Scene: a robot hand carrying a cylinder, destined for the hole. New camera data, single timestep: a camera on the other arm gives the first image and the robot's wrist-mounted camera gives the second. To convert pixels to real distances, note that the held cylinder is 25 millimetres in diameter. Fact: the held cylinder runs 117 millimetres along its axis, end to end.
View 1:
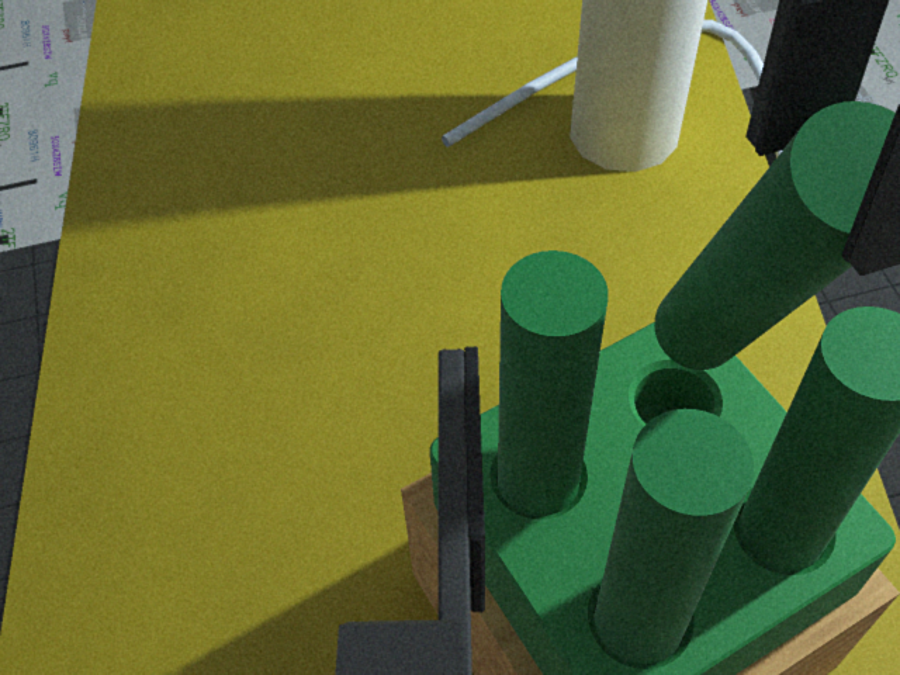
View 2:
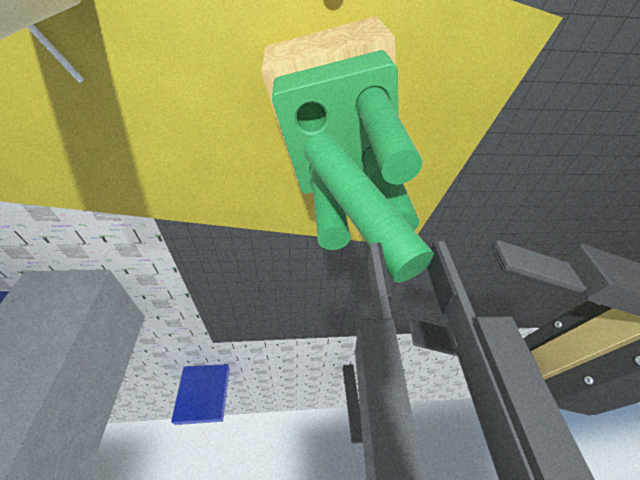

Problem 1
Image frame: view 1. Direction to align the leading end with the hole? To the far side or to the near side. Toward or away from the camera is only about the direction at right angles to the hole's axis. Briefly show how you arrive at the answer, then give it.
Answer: View 1: leading end at x=698, y=326, hole at x=675, y=398
View 2: leading end at x=319, y=147, hole at x=311, y=119
Let g be the gap along the axis, d the offset away from view 1's camera, and s the offset to the right in view 1
s ≈ 0.8 mm
In view 1 it looks 21.2 mm out along the axis: 0.54 g + 0.84 d = 21.2
In view 2 it looks 20.4 mm out along the axis: 0.43 g - 0.63 d - 0.65 s = 20.4
Solving: g = 44.1 mm, d = -3.1 mm
Answer: Far side
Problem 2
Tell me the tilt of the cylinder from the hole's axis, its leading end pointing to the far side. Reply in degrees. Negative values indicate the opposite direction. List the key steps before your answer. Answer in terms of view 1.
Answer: Leading end at x=698, y=326
50 mm back along its center line: x=750, y=276
If it were straight, that would be at x=732, y=207
The difference has a component of 52.3 px to the near side
At about 3.18 px/mm, that's 52.3 / 3.18 = 16.4 mm
Its tail end leans asin(16.4 / 50) = 19° that way, so its leading end points to the far side
Answer: 19
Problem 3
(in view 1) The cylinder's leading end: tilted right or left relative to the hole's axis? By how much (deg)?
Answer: Left, 9°
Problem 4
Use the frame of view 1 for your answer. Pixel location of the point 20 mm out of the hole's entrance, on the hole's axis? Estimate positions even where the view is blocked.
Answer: x=685, y=364
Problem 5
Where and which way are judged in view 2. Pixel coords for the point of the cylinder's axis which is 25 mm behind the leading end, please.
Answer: x=334, y=167
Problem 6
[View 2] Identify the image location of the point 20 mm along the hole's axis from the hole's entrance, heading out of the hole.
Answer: x=313, y=130
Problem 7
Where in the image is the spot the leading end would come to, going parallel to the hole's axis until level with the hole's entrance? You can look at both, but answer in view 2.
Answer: x=315, y=120
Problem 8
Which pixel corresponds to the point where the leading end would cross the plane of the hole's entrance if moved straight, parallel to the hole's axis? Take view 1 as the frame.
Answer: x=675, y=407
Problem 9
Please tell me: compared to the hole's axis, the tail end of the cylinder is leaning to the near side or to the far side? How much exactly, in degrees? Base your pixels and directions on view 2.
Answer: Far side, 7°
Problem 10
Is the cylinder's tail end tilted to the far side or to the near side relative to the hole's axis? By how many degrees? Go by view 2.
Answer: Far side, 7°
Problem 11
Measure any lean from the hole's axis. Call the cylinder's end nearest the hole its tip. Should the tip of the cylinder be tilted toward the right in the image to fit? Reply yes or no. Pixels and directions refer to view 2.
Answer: yes
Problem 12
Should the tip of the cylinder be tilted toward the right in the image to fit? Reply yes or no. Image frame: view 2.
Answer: yes
